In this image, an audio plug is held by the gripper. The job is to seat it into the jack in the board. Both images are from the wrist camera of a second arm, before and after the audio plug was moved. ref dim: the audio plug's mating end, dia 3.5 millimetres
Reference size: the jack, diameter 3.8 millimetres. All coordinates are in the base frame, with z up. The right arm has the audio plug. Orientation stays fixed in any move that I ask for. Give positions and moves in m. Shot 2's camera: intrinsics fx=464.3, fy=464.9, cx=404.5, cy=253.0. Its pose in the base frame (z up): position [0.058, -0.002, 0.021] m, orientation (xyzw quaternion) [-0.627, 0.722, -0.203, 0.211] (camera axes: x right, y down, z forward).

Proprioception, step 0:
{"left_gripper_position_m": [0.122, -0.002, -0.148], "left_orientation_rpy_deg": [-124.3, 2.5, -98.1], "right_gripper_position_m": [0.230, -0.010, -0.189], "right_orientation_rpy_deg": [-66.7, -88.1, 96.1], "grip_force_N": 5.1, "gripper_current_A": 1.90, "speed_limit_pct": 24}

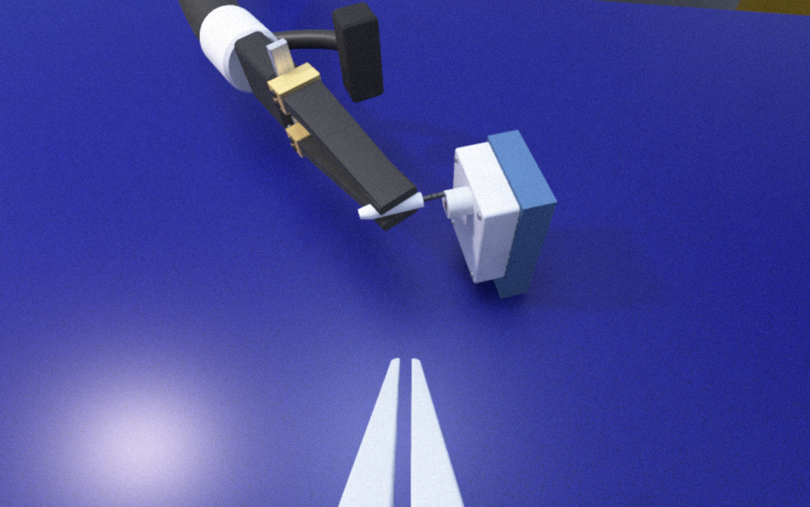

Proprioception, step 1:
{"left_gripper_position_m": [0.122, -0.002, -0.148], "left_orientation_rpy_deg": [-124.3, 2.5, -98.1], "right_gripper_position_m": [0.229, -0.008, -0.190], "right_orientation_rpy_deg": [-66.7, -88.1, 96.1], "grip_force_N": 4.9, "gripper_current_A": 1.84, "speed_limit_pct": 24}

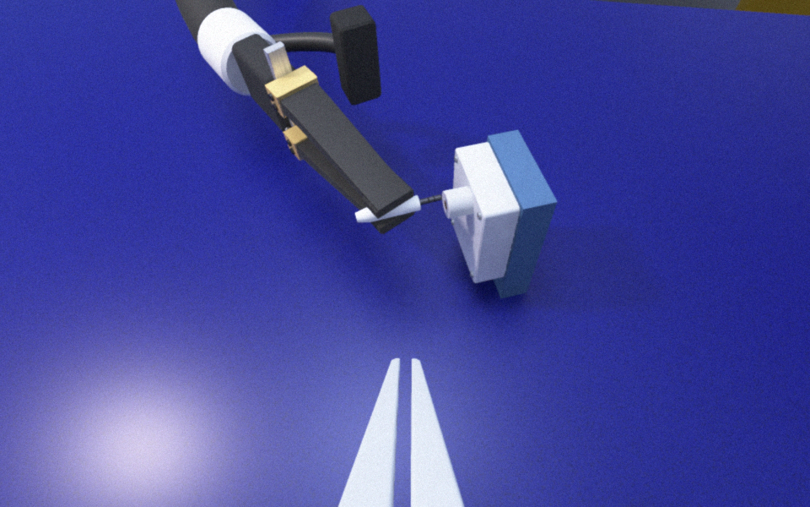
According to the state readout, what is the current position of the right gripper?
[0.229, -0.008, -0.190]
